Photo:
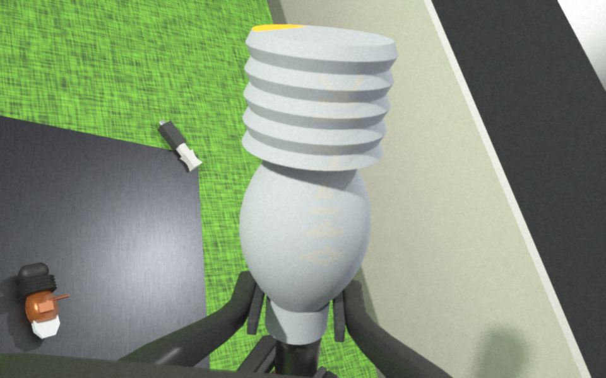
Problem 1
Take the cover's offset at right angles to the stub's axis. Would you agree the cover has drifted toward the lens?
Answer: Yes

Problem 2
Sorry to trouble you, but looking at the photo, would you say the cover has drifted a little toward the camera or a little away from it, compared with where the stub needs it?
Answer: toward

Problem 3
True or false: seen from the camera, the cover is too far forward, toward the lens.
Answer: True

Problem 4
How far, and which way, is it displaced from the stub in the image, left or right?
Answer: 1.3 mm left

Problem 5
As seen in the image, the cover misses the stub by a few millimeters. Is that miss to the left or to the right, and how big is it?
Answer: To the left, 1.3 mm

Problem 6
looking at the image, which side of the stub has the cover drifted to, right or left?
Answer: left

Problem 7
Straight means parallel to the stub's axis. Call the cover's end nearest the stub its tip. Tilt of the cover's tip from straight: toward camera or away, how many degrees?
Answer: Toward, 7.7°

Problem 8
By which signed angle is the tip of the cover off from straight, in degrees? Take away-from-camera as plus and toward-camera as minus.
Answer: -7.7°
